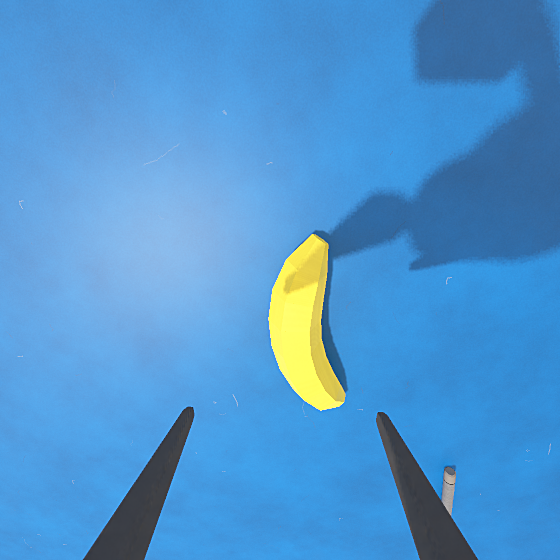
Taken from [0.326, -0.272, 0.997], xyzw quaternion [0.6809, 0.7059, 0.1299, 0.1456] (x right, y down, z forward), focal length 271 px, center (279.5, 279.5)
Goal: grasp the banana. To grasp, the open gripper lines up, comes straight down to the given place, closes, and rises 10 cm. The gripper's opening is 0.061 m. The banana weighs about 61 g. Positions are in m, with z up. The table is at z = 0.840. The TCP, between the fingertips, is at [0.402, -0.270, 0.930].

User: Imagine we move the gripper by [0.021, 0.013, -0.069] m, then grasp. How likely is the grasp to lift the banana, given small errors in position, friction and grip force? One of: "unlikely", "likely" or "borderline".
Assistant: borderline

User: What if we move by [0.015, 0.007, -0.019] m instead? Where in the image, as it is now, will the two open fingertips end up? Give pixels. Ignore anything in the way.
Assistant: [227, 401] and [373, 405]

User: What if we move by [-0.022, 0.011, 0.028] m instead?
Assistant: [195, 448] and [494, 457]

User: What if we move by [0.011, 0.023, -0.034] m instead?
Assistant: [269, 370] and [401, 373]

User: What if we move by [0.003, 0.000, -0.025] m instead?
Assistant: [213, 369] and [357, 372]
